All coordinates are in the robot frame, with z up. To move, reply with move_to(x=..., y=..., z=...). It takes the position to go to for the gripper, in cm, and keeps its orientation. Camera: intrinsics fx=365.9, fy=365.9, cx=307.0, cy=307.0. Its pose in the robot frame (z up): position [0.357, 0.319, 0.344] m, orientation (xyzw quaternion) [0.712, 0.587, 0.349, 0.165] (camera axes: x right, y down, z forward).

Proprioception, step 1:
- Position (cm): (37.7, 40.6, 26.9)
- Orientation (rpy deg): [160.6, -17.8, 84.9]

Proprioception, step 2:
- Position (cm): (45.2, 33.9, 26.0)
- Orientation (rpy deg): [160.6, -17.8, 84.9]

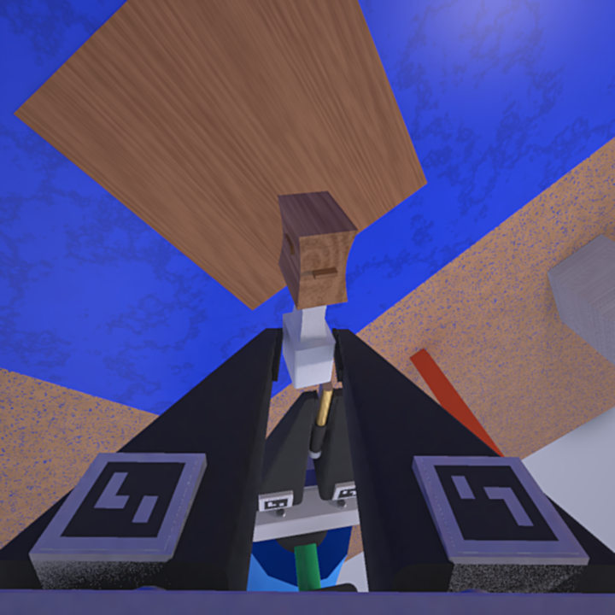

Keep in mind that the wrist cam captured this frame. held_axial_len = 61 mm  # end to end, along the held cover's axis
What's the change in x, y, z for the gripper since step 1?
(7.5, -6.7, -0.9)
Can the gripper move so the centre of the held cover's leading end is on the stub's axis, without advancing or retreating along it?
move_to(x=45.3, y=34.8, z=26.1)
